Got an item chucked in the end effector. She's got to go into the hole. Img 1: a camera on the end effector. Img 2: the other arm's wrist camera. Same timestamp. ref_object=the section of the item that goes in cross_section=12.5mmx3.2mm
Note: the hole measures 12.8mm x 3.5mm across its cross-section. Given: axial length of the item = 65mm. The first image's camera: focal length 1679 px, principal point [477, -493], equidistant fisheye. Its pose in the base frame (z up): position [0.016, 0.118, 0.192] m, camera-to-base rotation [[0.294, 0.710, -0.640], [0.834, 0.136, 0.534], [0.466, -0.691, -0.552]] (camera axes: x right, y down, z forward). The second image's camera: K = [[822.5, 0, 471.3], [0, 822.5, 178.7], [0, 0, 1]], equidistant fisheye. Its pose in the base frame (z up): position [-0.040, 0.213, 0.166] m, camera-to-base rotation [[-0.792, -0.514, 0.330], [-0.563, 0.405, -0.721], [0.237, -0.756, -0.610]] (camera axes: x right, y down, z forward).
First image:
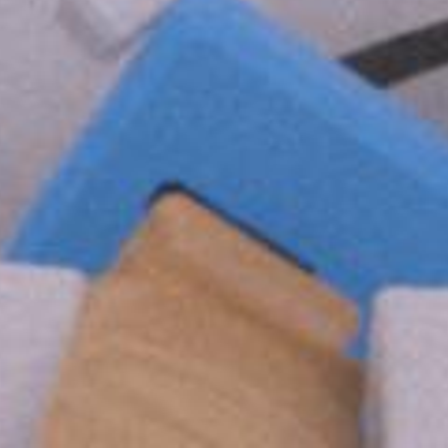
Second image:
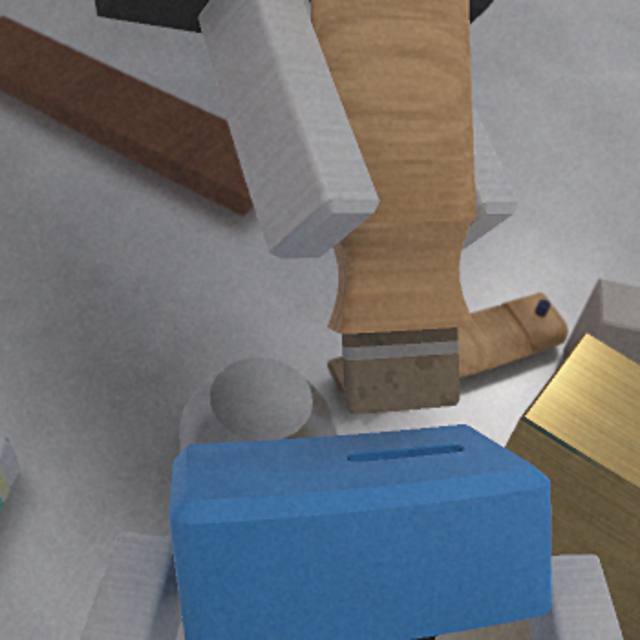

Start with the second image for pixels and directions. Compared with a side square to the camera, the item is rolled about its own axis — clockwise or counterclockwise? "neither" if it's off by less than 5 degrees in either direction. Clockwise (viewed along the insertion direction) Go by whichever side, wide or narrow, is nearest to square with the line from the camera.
Counterclockwise

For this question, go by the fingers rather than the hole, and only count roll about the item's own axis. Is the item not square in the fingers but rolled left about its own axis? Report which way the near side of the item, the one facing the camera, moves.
Yes

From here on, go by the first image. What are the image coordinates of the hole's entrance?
[230, 244]

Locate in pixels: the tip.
[230, 266]

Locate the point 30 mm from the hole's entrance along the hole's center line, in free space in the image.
[223, 404]

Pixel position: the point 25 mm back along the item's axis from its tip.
[224, 405]

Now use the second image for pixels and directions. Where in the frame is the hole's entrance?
[405, 452]

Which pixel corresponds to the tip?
[403, 407]

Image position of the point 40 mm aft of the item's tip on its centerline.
[392, 40]

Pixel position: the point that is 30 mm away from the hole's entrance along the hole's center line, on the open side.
[395, 177]

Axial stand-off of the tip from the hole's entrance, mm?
5.1 mm

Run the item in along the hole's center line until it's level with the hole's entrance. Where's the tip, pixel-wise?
[405, 453]

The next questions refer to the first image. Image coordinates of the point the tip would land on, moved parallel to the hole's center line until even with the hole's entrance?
[231, 244]
